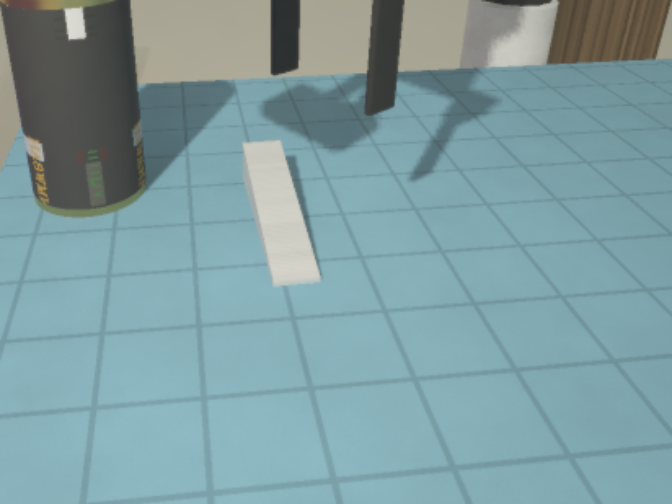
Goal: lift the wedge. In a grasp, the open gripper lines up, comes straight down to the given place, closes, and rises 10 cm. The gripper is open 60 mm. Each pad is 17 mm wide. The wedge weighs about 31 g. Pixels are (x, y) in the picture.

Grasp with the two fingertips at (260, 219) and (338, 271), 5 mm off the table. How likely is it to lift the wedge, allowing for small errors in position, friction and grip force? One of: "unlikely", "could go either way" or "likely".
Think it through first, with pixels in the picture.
Way in: a finger hits the wedge at (267, 198).
Answer: unlikely
